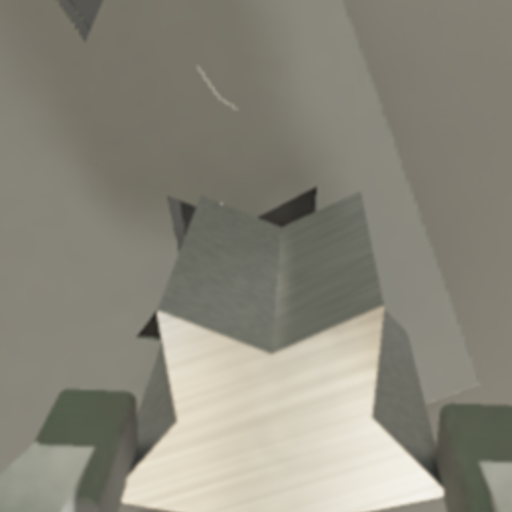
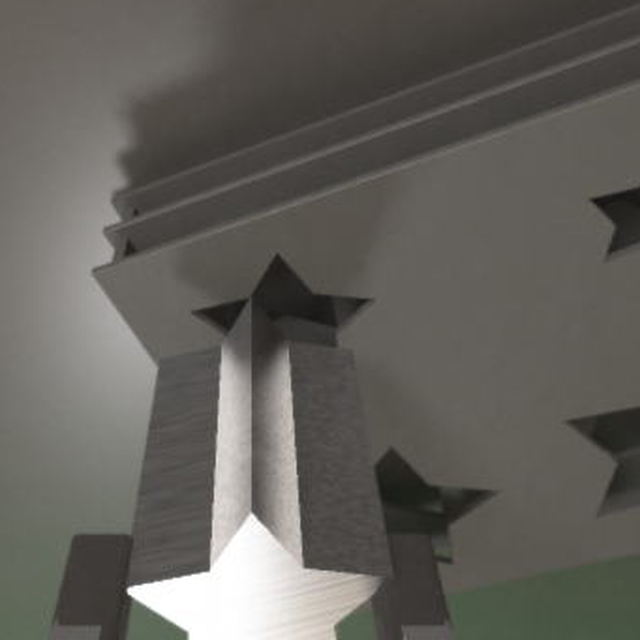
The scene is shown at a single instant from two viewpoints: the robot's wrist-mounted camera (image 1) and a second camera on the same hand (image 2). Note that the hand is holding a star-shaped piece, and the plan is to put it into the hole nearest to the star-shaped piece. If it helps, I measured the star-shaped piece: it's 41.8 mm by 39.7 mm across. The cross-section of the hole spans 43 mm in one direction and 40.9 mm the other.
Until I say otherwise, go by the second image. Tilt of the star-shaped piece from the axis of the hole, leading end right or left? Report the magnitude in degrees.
1 degree left

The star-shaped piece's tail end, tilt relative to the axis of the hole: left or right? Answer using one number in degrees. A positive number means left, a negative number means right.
-1

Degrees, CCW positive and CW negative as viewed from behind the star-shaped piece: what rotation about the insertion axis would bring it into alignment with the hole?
2°

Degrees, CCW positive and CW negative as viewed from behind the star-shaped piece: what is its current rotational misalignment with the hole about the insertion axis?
-2°

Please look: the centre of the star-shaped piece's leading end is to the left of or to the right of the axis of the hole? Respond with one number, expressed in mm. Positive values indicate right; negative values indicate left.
-6.3

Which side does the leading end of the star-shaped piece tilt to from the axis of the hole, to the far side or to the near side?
far side

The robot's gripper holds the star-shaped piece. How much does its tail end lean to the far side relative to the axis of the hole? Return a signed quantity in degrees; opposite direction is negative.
-8

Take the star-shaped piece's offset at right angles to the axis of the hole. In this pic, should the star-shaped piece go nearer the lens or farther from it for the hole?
Nearer

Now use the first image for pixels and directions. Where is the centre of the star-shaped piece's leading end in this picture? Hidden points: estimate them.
[283, 297]

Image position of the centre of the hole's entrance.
[249, 292]

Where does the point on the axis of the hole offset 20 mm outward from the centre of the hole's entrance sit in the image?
[245, 315]

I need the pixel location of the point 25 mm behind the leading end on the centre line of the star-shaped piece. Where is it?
[280, 352]

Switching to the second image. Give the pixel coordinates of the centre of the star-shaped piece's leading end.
[257, 378]

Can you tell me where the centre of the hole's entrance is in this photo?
[284, 327]

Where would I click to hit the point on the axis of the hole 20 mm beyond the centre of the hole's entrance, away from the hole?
[286, 394]

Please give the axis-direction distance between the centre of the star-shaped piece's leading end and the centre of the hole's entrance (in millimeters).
14.0

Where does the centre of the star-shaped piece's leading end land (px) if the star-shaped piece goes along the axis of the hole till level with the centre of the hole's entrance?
[257, 333]

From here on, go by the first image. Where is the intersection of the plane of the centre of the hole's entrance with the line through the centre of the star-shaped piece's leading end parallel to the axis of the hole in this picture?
[284, 283]
